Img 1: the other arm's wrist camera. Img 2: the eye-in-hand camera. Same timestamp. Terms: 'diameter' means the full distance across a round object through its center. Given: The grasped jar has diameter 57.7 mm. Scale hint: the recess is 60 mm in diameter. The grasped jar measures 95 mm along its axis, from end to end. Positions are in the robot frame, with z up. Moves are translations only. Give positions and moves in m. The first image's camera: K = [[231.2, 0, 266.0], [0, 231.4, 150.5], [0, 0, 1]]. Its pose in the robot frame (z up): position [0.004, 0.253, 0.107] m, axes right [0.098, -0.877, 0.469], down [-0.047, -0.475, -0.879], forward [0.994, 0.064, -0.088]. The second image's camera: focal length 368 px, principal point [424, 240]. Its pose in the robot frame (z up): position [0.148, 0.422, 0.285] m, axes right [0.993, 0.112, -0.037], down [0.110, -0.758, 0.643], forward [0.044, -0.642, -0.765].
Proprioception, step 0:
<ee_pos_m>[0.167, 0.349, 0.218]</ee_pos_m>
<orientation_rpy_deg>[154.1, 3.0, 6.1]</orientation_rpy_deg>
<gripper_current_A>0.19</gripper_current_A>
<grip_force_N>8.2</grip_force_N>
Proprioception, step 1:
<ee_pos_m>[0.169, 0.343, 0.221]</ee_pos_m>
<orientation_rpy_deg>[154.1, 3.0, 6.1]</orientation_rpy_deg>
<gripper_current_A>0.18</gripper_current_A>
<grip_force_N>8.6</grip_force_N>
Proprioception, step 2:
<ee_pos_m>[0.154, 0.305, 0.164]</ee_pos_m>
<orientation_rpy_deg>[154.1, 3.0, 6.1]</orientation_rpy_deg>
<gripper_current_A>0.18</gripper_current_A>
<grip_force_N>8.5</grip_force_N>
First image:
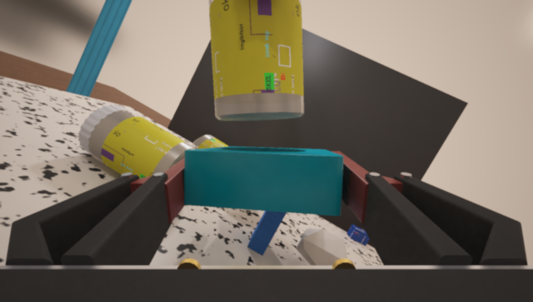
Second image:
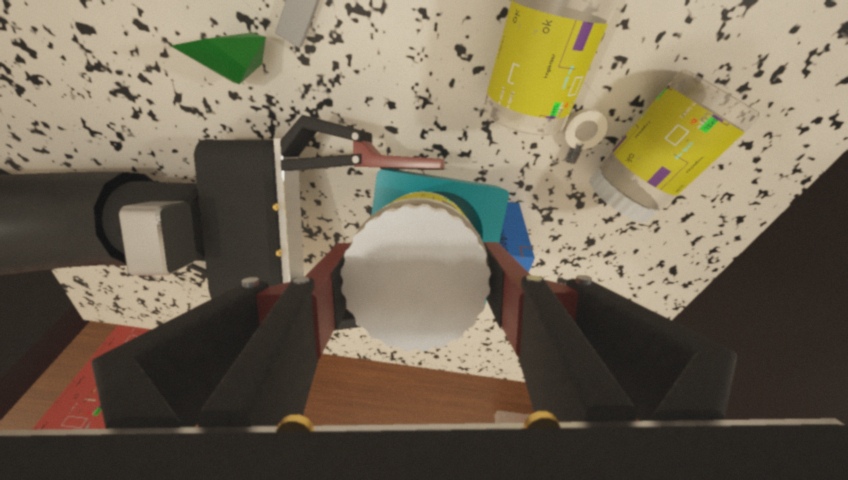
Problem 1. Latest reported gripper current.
0.18 A
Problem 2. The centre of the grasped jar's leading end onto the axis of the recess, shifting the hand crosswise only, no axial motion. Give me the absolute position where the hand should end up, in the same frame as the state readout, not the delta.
[0.165, 0.303, 0.165]
